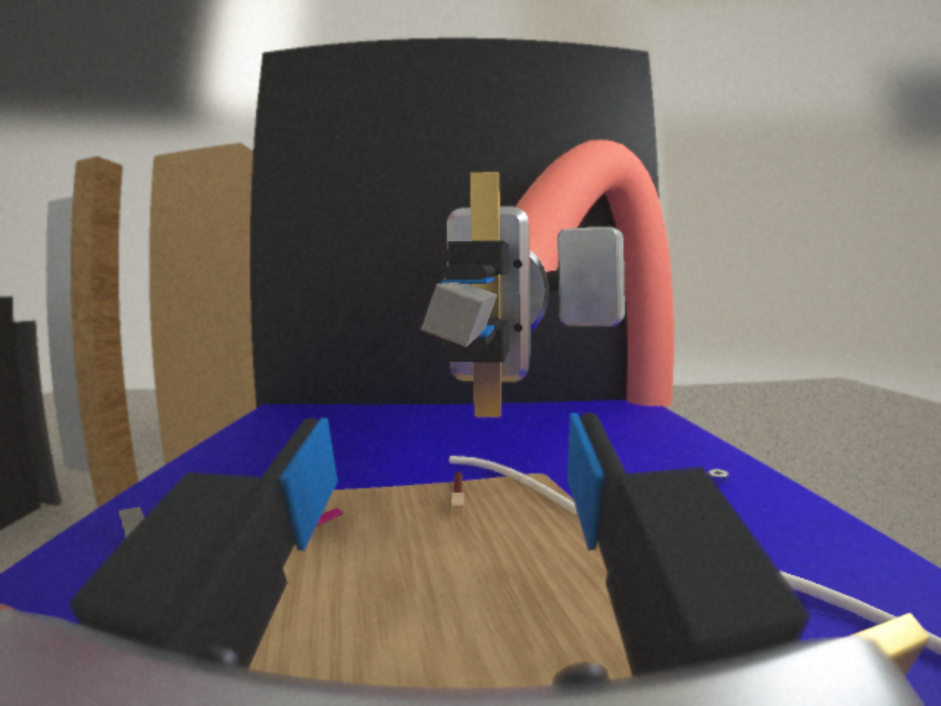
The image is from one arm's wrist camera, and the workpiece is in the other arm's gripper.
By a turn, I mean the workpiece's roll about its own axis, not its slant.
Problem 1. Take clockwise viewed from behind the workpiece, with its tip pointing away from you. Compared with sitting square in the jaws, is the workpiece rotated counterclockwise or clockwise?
Counterclockwise

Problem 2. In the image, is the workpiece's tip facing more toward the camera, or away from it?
Toward

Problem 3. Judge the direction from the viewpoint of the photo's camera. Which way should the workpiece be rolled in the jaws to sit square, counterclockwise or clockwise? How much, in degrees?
20° counterclockwise
